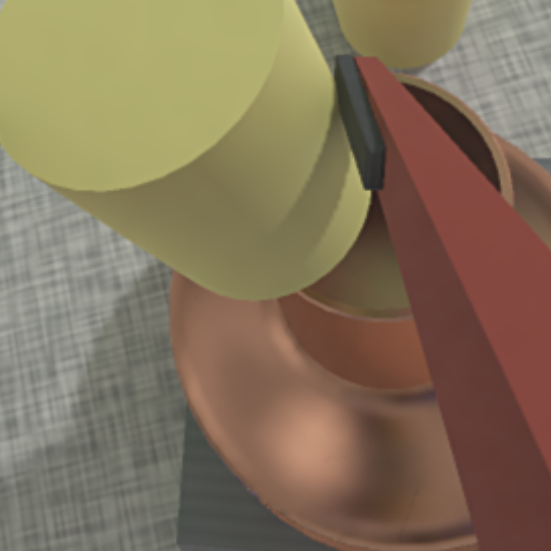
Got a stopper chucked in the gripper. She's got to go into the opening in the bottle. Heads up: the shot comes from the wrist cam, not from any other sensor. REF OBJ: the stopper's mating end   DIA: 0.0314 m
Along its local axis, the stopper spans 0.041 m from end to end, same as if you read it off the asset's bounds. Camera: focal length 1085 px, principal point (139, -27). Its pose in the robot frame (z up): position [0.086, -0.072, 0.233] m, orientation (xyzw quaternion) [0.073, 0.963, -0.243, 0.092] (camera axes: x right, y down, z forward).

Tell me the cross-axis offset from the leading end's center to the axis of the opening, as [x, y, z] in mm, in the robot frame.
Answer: [-14.6, -0.5, -0.2]
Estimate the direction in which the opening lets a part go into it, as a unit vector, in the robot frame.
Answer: [0.01, 0.07, -1.00]
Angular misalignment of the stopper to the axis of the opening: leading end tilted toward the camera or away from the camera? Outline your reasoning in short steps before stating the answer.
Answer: Leading end at (261, 189)
30 mm back along its center line: (169, 84)
If it were straight, that would be at (228, 89)
The difference has a component of 18.2 px away from the camera
At about 8.4 px/mm, that's 18.2 / 8.4 = 2.2 mm
Its back end leans asin(2.2 / 30) = 4° that way, so its leading end points toward the camera
Answer: Toward
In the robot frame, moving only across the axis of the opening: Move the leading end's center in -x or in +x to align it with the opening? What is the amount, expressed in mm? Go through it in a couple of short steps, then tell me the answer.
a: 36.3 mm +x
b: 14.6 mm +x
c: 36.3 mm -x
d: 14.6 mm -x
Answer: Move right ≈ 14.6 mm, along [-1.00, -0.01, -0.01]
Move away from the camera ≈ 0.3 mm, along [0.01, -1.00, -0.07]
x: 14.6 × -1.0 + 0.3 × 0.01 = -14.6 mm
Answer: d
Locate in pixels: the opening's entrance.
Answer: (375, 187)
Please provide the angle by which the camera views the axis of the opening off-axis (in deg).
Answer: 20
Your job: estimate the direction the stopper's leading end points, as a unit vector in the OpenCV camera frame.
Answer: [0.41, 0.53, 0.74]
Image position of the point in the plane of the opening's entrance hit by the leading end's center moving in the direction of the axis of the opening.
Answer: (267, 208)
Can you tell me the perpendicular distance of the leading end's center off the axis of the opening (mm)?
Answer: 14.6
